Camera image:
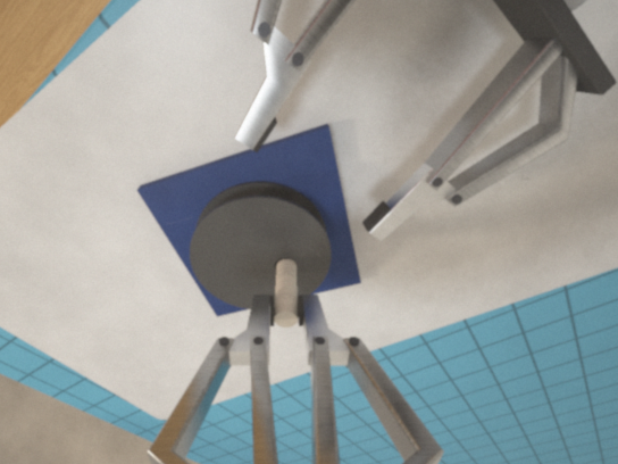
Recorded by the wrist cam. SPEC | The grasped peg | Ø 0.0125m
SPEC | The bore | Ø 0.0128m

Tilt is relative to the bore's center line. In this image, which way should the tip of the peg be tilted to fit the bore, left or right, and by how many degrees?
Left, 3 degrees
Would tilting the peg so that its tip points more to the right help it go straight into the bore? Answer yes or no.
no
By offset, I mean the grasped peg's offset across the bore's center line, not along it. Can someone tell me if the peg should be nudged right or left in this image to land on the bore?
It should be nudged left.
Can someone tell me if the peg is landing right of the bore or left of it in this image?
It's landing right of it.
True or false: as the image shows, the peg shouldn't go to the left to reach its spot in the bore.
False
